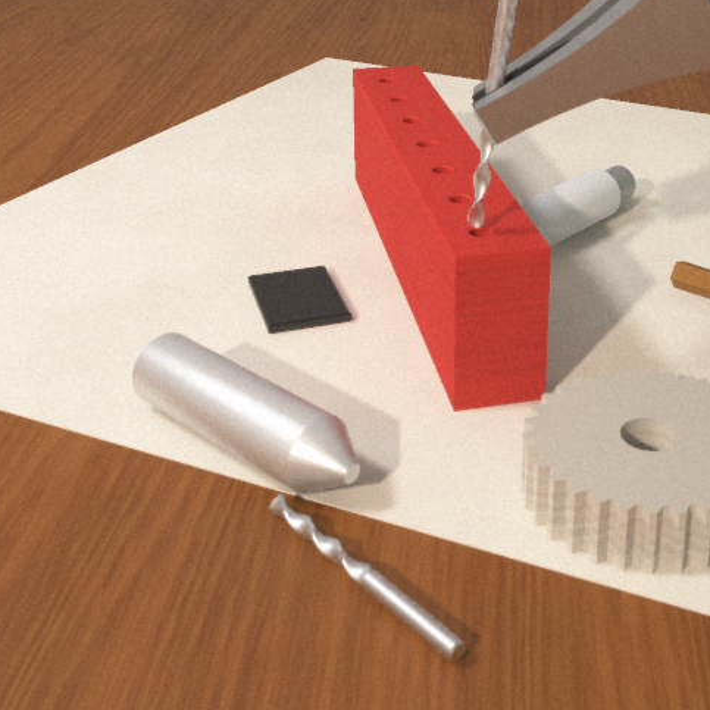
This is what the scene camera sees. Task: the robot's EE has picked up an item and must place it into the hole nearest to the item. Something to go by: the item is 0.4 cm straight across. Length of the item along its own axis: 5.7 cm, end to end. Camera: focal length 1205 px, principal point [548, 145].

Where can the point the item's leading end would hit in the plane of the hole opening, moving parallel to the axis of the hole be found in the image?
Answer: [474, 232]

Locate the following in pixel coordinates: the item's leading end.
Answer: [474, 225]

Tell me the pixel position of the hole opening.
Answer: [480, 231]

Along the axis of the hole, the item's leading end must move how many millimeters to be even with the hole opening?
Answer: 2.0 mm

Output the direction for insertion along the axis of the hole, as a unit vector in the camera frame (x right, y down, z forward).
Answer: [-0.04, 0.94, 0.34]

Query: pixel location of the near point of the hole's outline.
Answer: [480, 236]

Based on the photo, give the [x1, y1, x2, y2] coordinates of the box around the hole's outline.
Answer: [470, 227, 491, 236]

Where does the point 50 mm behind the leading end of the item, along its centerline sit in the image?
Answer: [505, 20]

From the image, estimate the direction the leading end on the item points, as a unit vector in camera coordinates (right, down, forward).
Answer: [-0.16, 0.93, 0.33]

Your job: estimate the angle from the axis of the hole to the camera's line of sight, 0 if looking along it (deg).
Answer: 66.1°

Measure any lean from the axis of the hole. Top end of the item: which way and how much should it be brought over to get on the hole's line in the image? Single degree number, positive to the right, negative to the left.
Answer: -6.9°

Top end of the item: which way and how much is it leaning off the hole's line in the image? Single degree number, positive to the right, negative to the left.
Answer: 6.9°

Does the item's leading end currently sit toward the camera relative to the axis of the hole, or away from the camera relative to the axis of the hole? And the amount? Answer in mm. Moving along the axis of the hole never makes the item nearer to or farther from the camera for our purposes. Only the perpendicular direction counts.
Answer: Toward, 0.6 mm
